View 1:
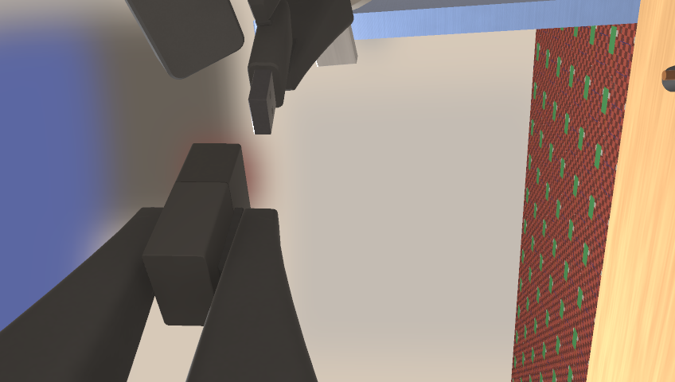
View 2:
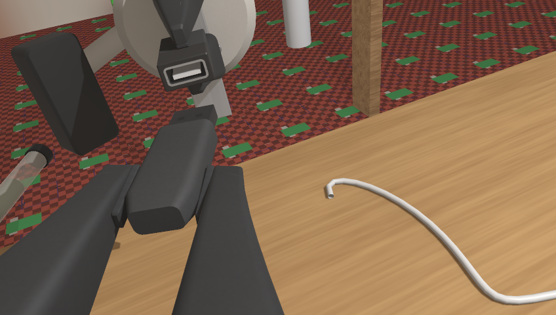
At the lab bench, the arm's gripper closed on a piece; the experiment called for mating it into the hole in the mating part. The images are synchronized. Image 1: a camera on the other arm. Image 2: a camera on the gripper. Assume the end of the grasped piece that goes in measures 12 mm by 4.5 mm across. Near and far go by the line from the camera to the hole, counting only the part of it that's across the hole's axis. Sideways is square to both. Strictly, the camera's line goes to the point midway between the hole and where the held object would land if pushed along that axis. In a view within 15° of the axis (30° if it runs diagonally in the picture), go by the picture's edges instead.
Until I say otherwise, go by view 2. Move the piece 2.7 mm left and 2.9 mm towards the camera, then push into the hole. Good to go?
No. Tilt the piece's tail end 11° right and 3° towards the camera, pivoting on its tip. Then make that move, and slide it straight in.
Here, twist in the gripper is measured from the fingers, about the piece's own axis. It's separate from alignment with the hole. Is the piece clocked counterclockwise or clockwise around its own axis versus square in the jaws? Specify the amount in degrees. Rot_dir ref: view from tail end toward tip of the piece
counterclockwise, 11°
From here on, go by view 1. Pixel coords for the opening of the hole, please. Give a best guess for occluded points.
[222, 177]
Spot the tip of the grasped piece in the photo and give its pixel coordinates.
[259, 118]
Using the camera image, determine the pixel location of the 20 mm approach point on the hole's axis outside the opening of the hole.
[239, 127]
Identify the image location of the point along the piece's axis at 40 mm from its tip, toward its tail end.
[277, 27]
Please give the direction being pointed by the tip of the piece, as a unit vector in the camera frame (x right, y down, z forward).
[-0.04, 0.77, -0.64]
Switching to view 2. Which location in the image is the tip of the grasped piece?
[196, 114]
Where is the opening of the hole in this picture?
[186, 72]
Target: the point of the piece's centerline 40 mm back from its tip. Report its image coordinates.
[163, 200]
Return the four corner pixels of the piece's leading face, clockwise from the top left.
[174, 111], [213, 103], [218, 117], [179, 124]
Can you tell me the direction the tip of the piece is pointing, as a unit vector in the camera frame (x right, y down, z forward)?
[0.02, -0.55, 0.84]
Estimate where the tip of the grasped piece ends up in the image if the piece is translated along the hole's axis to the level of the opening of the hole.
[194, 80]
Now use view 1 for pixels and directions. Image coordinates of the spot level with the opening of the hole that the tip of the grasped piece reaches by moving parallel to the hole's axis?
[240, 184]
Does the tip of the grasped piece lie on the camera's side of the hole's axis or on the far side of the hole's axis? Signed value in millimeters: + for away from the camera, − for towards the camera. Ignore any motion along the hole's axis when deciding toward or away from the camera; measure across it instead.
0.4
